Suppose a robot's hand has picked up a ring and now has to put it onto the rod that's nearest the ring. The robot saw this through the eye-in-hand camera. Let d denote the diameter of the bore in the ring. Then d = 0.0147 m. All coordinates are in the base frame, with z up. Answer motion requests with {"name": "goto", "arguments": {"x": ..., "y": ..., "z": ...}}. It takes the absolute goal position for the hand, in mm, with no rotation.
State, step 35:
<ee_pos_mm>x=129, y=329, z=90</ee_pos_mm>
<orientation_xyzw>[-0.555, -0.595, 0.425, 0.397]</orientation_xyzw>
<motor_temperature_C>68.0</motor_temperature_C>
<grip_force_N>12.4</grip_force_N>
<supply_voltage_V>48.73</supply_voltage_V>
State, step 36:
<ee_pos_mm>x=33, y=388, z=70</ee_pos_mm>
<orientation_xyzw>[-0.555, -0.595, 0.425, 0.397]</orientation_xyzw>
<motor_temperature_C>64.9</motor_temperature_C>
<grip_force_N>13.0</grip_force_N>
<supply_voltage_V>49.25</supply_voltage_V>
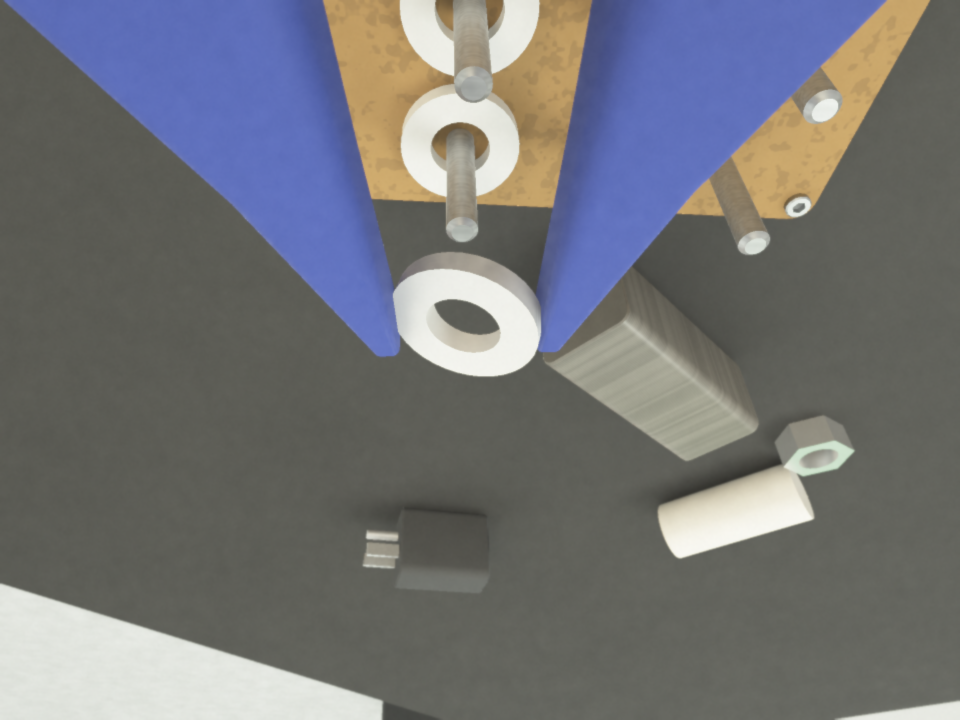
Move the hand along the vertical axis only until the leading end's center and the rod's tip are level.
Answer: {"name": "goto", "arguments": {"x": 33, "y": 388, "z": 47}}
